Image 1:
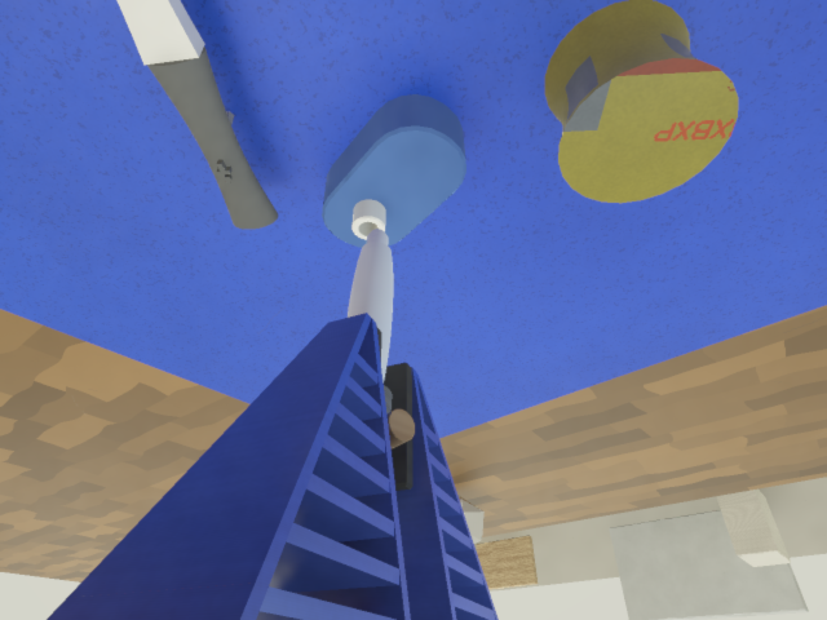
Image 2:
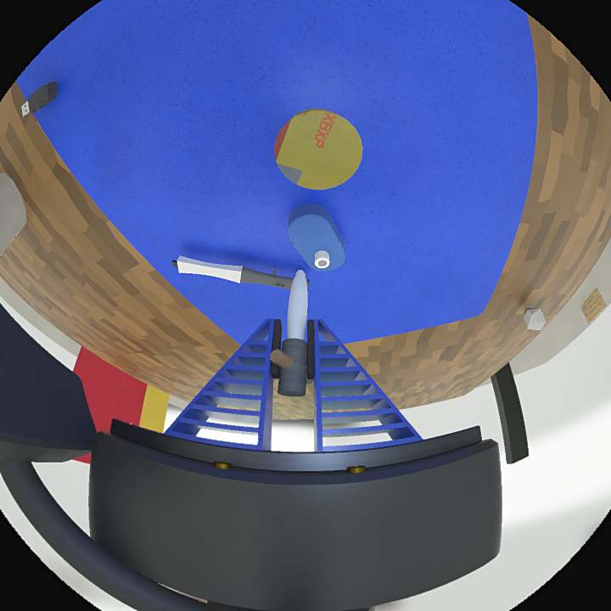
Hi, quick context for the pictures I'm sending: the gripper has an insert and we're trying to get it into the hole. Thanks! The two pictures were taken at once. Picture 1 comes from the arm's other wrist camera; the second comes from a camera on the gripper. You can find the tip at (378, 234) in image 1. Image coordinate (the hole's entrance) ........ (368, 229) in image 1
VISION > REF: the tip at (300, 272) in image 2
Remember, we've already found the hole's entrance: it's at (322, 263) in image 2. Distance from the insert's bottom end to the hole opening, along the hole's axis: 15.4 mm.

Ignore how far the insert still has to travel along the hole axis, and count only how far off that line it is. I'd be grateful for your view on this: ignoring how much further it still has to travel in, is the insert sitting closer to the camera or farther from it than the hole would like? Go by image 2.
closer
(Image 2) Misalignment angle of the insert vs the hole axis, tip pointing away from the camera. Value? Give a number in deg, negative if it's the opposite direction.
-1
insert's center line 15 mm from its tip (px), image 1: (372, 289)
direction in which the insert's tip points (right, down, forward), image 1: [0.04, -0.79, 0.61]
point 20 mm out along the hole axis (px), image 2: (324, 291)
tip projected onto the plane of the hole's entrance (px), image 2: (301, 251)
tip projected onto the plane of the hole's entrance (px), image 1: (380, 184)
